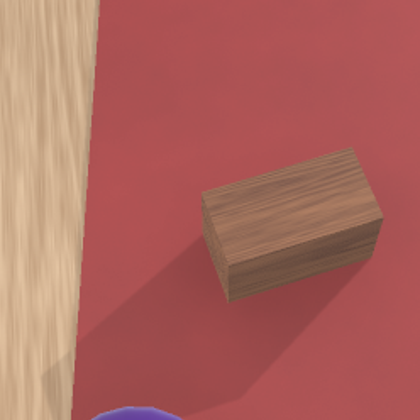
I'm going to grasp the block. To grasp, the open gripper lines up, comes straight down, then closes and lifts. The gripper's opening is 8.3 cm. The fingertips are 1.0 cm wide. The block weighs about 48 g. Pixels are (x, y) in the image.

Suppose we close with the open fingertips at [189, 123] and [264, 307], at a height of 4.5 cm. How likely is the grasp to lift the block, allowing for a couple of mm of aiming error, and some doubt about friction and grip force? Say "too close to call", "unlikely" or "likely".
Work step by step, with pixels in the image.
Way in: clear.
Between the pads: nothing. They close 0.7 cm short of it.
Answer: unlikely
